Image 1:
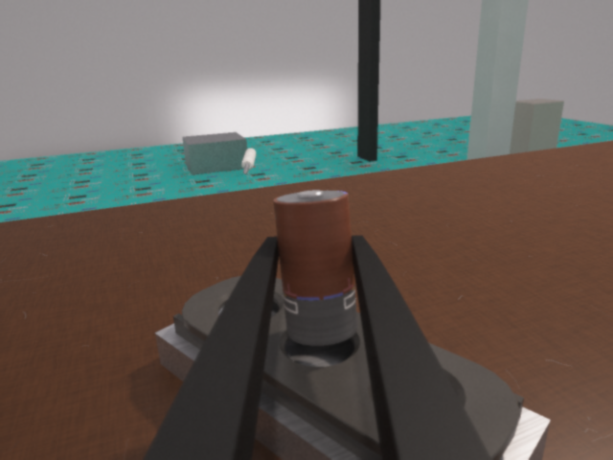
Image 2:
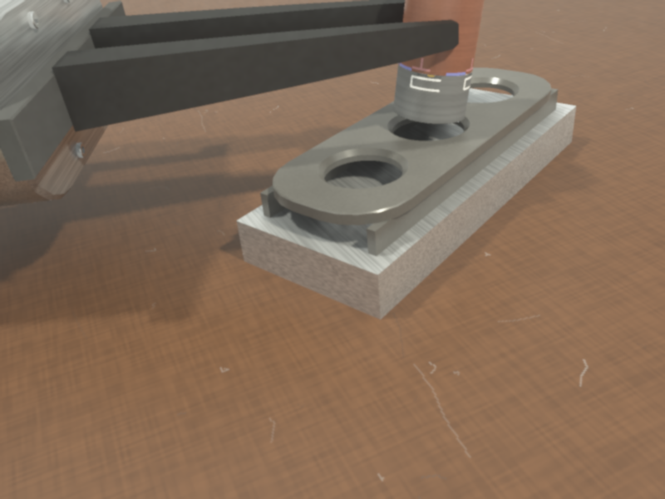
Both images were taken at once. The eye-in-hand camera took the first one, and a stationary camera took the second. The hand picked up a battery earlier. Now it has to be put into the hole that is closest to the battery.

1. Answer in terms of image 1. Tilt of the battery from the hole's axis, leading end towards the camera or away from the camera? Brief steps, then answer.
Leading end at (322, 329)
50 mm back along its center line: (310, 196)
If it were straight, that would be at (319, 200)
The difference has a component of 6.8 px away from the camera
At about 0.9 px/mm, that's 6.8 / 0.9 = 7.6 mm
Its top leans asin(7.6 / 50) = 9° that way, so its leading end points towards the camera
Final answer: Towards
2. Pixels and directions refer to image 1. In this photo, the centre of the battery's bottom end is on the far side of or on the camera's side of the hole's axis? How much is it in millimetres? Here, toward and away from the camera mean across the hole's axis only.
0.0 mm
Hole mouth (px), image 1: (319, 340)
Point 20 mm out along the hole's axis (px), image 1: (318, 293)
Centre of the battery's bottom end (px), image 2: (428, 113)
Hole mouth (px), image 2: (428, 124)
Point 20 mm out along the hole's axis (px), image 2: (428, 70)
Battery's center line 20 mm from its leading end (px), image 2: (436, 57)
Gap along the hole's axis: 4.7 mm
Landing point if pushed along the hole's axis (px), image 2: (428, 125)
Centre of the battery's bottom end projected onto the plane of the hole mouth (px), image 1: (322, 340)
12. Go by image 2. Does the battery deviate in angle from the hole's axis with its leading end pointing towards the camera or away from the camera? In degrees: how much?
5° towards
